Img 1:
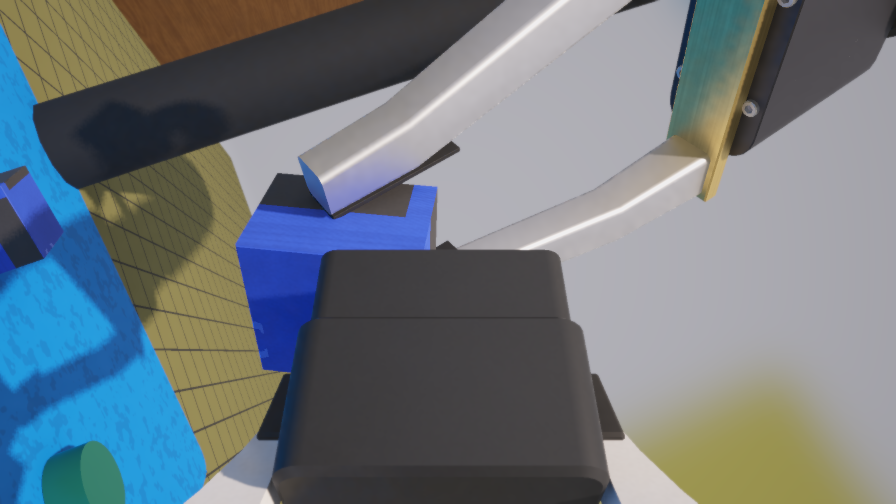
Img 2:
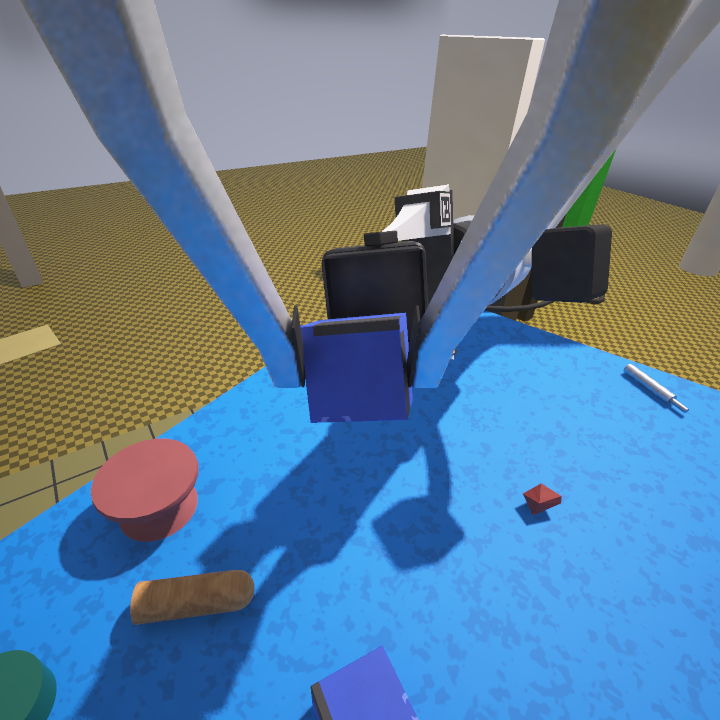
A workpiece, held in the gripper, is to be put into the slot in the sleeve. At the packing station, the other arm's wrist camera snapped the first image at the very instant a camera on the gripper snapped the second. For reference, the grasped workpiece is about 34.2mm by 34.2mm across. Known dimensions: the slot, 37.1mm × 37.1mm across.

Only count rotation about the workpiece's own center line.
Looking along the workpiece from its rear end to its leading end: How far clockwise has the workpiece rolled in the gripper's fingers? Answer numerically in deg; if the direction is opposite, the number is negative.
-6

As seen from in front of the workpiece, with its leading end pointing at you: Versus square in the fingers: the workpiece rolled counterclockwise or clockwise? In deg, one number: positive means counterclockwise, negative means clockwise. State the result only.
-6

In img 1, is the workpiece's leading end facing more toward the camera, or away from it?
toward

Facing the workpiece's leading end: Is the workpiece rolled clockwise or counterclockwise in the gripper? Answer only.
clockwise
